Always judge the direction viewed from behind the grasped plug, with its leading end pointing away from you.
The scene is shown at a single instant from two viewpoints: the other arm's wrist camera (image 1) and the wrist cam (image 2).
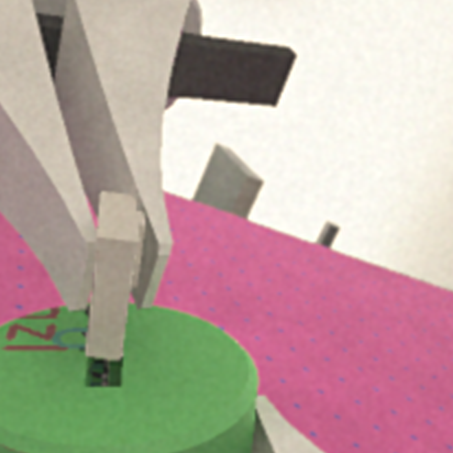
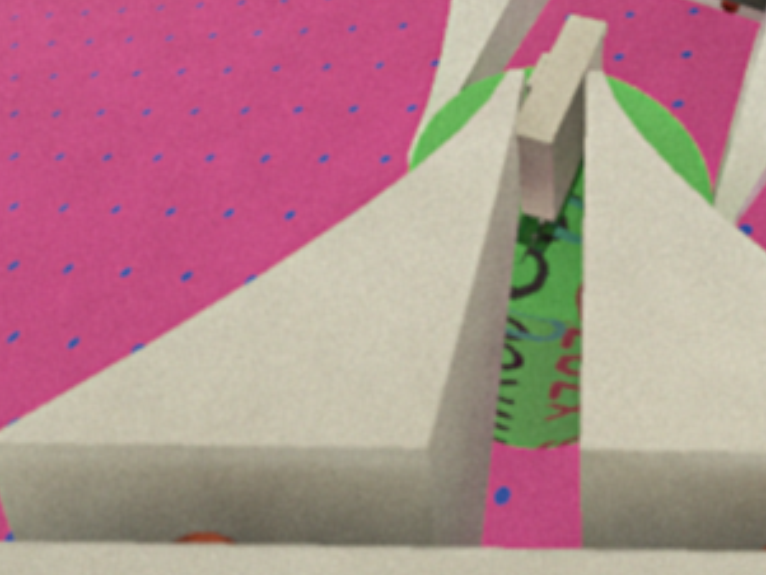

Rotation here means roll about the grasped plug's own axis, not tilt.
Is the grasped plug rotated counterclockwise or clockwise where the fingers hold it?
clockwise
